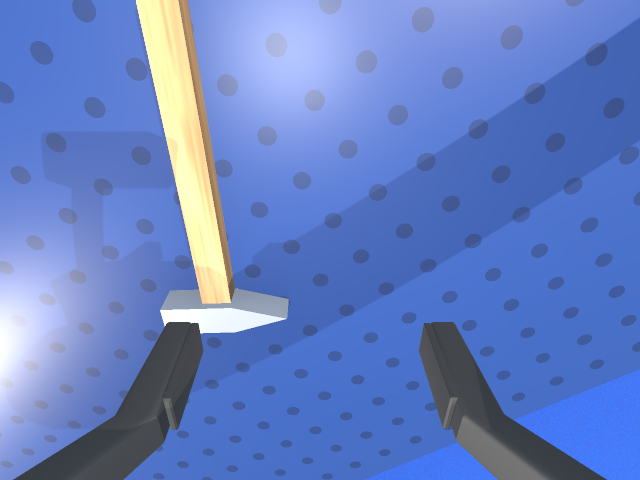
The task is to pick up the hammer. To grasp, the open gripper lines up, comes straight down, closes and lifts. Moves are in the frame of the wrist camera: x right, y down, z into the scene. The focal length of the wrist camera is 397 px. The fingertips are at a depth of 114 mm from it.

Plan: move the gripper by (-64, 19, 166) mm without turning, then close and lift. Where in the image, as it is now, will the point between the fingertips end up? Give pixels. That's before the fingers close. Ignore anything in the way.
(225, 306)

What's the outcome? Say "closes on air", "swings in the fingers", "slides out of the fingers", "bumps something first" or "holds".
bumps something first

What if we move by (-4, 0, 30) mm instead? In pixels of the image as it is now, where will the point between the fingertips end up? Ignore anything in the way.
(301, 316)

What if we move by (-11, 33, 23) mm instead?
(282, 417)

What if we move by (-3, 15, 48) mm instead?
(307, 346)

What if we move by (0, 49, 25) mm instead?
(313, 459)
